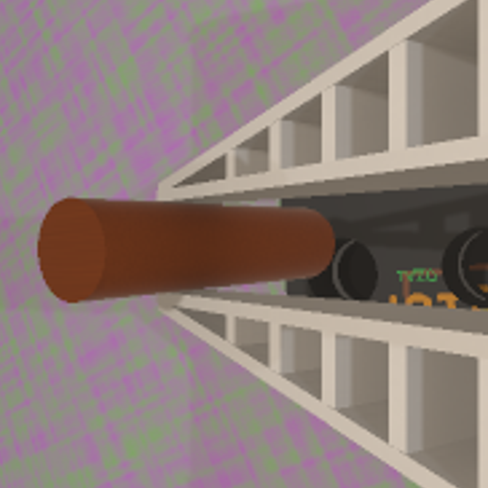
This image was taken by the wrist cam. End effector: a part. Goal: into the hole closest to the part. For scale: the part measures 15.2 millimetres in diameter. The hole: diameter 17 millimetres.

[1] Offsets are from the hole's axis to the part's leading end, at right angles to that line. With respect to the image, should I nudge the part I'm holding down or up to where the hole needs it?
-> down
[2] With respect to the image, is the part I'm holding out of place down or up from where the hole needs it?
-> up
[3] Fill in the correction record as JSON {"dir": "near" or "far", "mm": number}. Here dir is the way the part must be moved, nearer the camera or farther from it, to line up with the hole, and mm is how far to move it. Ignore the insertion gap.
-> {"dir": "near", "mm": 3.1}
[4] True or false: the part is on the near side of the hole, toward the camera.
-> False
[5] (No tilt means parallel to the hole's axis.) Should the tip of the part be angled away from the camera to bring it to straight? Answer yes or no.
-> yes
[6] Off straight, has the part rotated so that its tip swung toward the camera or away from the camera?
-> Toward the camera
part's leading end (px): [303, 243]
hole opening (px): [341, 274]
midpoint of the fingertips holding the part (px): [181, 246]
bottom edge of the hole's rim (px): [343, 310]
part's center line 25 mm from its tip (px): [234, 245]
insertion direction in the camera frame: [0.57, -0.01, 0.82]
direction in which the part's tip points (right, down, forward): [0.66, -0.02, 0.75]
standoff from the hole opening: 13.3 mm
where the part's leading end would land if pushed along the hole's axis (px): [327, 243]
